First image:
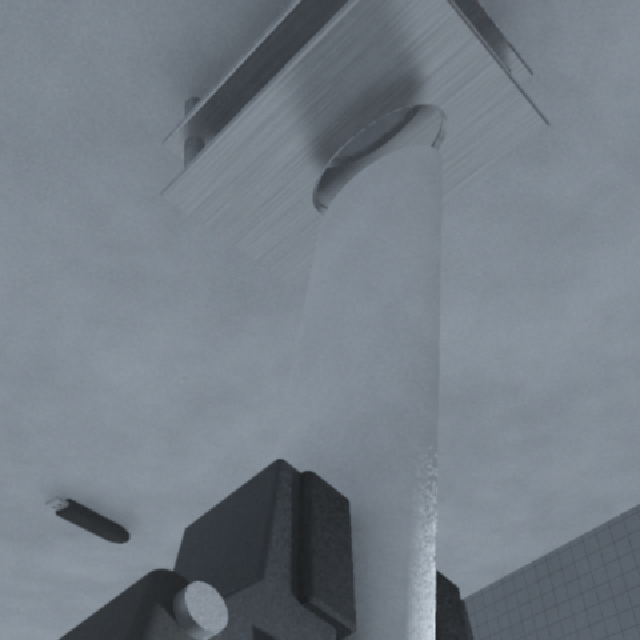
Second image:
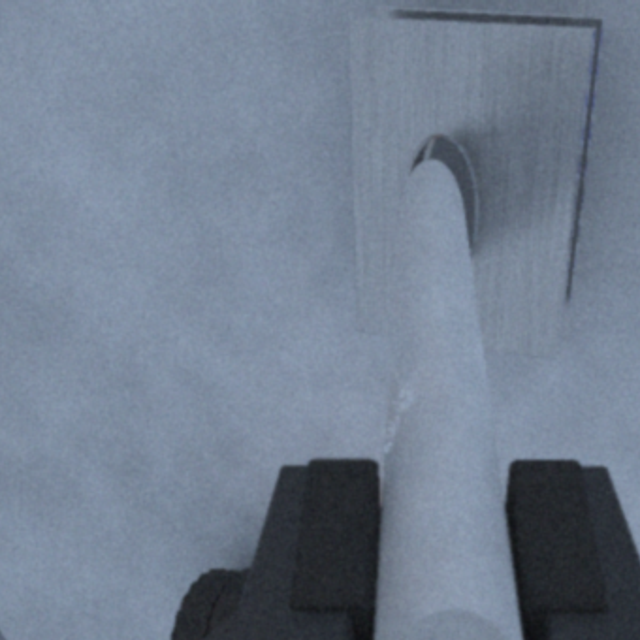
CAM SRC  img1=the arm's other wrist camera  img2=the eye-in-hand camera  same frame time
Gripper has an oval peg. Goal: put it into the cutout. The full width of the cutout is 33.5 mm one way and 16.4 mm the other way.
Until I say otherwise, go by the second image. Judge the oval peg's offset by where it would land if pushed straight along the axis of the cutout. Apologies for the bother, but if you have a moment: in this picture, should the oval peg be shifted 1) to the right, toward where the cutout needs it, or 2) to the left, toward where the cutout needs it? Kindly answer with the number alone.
2
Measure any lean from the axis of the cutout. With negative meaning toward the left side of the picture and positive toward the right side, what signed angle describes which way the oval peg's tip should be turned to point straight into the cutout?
+16°
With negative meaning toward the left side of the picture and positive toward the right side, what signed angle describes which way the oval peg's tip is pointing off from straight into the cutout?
-16°
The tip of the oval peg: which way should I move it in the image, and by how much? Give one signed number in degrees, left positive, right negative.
-16°
